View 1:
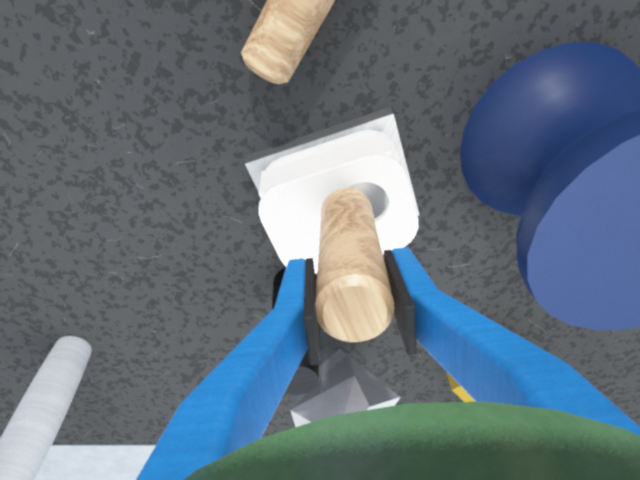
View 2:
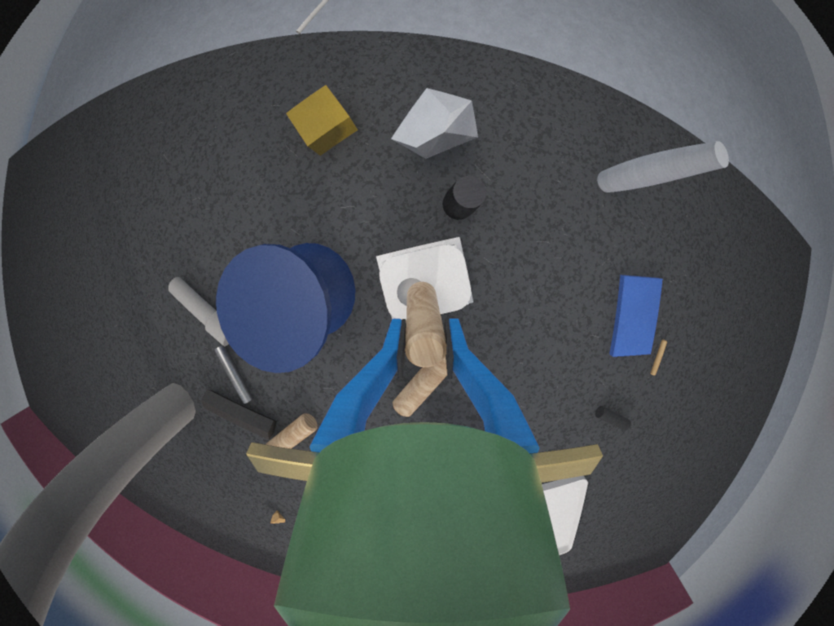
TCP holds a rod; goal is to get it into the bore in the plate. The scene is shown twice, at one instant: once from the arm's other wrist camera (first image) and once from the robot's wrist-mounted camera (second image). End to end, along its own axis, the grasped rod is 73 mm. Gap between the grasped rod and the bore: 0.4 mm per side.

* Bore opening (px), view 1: (363, 204)
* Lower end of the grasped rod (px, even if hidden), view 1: (346, 210)
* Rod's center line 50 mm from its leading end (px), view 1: (351, 270)
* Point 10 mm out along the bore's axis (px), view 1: (366, 218)
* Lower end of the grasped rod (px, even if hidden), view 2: (421, 294)
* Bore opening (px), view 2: (411, 292)
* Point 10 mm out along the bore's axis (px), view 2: (410, 295)
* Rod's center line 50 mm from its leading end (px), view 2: (424, 329)
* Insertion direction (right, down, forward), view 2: [0.02, -0.23, 0.97]
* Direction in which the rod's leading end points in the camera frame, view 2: [-0.02, -0.43, 0.90]
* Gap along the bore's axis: 3.9 mm
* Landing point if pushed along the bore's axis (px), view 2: (421, 293)
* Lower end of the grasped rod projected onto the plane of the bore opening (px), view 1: (345, 205)

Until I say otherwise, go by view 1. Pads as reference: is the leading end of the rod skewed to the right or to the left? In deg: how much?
Right, 2.4°

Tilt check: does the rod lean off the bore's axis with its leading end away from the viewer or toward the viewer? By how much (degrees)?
Away, 12.2°

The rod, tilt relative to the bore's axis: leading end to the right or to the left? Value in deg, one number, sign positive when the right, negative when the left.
1.0

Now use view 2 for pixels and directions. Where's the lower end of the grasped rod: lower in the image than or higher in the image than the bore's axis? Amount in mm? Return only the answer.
Lower, 0.5 mm
